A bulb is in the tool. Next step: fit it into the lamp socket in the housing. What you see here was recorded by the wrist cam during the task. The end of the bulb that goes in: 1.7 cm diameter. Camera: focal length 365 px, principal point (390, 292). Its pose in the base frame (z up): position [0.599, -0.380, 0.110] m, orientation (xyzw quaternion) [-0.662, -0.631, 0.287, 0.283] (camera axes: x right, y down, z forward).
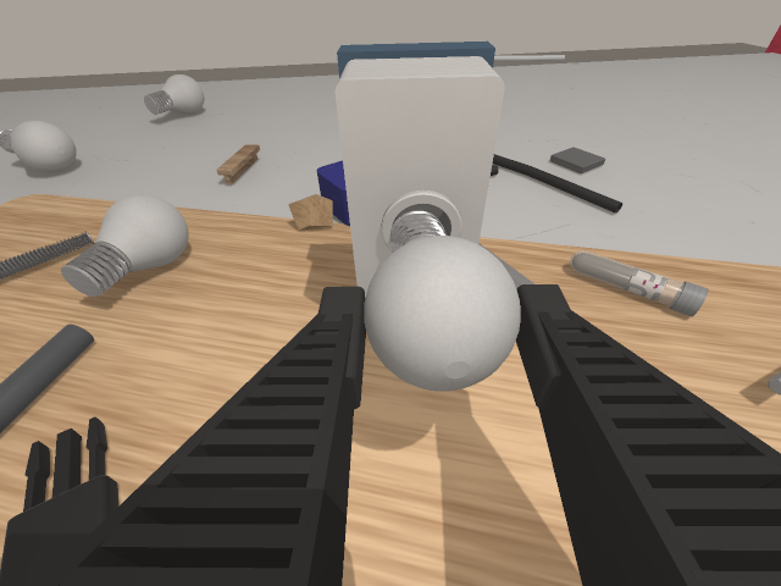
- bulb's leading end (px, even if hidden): (416, 234)
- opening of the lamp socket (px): (421, 230)
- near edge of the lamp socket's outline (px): (419, 203)
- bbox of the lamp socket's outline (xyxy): [391, 203, 451, 254]
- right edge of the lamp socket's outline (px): (451, 227)
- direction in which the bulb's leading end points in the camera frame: [-0.09, -0.60, 0.80]
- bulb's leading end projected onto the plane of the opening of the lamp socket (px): (416, 232)
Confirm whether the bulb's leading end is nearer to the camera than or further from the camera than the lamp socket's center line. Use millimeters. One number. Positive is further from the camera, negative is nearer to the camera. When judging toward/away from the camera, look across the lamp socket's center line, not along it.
0.5
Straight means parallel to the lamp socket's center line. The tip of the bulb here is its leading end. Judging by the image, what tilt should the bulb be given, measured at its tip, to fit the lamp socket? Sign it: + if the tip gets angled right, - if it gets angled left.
6°
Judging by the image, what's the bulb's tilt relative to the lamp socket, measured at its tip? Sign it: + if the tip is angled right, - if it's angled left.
-6°
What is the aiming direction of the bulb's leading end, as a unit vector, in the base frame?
[-0.99, -0.05, -0.10]
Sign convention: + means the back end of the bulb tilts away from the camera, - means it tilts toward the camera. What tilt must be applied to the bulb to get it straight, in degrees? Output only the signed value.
+5
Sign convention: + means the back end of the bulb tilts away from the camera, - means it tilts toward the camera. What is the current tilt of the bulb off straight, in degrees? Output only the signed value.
-5
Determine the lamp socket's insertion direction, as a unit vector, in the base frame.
[-1.00, 0.05, 0.00]
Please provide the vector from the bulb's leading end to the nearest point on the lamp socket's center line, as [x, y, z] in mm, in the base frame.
[0.1, 1.6, 0.7]
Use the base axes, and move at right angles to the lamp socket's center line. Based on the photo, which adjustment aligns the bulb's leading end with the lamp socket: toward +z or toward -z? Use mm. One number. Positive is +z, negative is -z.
0.7
